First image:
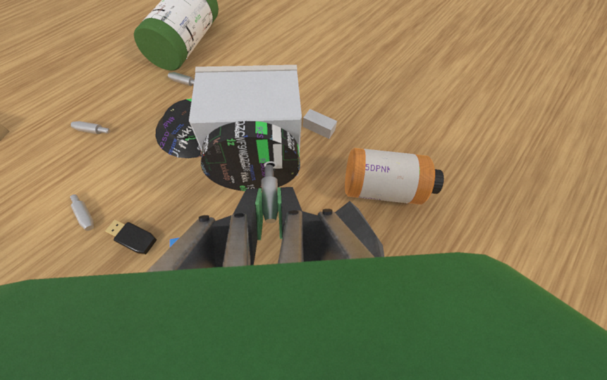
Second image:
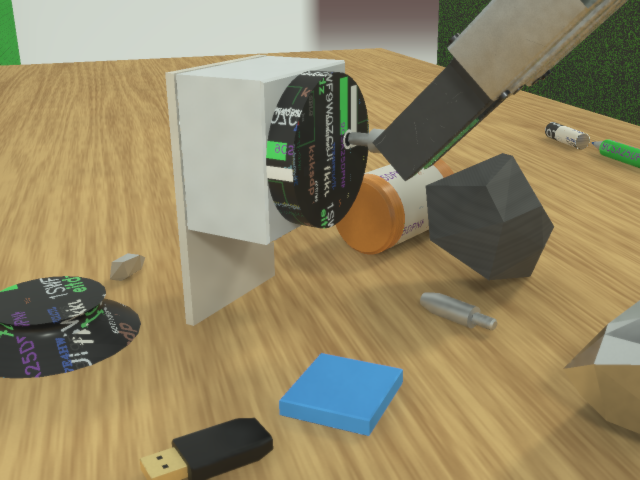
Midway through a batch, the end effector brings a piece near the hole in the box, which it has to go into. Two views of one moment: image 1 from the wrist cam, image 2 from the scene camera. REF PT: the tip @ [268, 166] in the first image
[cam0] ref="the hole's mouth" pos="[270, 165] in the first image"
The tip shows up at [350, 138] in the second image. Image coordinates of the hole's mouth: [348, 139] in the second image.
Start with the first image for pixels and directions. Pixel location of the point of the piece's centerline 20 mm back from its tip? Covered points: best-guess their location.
[269, 192]
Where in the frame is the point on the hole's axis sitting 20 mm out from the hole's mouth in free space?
[271, 191]
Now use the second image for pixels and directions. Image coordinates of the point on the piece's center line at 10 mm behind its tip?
[370, 140]
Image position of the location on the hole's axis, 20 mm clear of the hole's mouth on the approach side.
[390, 144]
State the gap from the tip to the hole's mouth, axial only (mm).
1
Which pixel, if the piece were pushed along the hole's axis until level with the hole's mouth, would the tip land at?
[347, 137]
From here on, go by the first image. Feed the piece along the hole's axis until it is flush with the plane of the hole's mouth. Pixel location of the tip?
[268, 164]
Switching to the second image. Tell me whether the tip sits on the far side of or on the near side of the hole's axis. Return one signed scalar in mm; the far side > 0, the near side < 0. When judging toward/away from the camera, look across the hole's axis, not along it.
-1
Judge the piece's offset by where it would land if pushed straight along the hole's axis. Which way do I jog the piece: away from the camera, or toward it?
away
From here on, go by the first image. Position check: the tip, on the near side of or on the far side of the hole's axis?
Near side
